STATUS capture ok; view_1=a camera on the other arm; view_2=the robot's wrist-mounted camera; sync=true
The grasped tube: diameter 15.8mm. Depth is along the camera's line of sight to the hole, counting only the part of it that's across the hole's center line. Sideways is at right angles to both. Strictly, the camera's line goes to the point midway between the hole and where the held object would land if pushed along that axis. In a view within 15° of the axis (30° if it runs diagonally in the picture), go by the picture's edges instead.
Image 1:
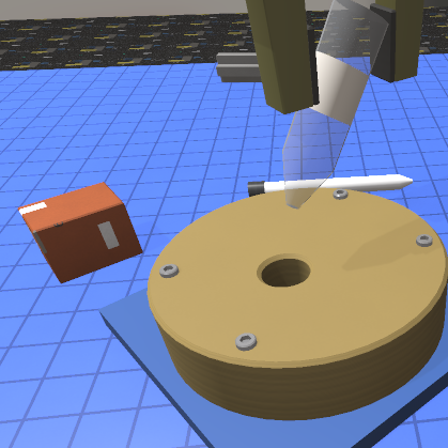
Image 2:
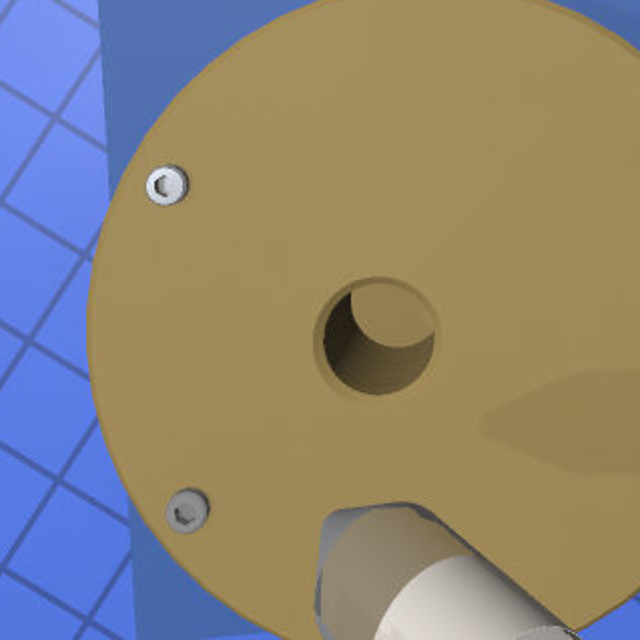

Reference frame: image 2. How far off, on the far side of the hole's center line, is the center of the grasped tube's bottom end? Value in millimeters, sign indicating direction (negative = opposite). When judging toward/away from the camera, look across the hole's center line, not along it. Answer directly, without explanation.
12
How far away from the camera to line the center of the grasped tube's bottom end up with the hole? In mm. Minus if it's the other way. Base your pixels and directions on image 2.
-12
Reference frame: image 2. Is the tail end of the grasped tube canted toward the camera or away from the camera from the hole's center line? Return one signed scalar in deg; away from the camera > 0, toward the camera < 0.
-15
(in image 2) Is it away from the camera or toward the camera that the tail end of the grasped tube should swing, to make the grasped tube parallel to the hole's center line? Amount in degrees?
15 degrees away
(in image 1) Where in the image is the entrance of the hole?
(285, 269)
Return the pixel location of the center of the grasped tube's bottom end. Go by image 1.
(292, 206)
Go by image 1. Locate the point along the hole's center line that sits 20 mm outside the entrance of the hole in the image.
(276, 220)
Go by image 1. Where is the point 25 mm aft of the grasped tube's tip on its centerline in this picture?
(321, 125)
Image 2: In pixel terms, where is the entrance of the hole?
(377, 341)
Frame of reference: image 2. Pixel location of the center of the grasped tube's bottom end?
(336, 526)
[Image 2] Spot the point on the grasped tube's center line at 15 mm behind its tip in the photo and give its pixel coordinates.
(388, 582)
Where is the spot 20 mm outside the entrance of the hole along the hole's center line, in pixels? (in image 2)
(355, 387)
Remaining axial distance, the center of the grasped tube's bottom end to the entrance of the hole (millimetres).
31 mm
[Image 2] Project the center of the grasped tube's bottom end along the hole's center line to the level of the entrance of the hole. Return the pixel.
(376, 424)
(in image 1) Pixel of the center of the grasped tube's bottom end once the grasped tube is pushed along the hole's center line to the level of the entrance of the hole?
(304, 286)
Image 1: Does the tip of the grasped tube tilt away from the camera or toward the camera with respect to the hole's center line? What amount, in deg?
17 degrees toward
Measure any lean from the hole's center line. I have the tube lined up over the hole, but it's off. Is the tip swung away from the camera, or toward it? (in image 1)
Toward the camera.
